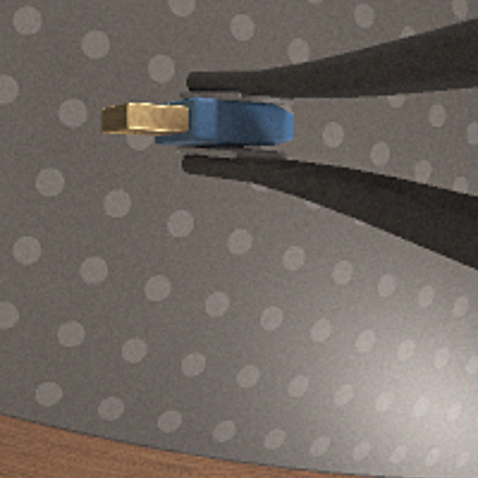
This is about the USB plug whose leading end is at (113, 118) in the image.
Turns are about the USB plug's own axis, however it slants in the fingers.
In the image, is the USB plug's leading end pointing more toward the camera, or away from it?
toward

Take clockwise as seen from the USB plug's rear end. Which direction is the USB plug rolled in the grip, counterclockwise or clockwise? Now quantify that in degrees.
6° clockwise
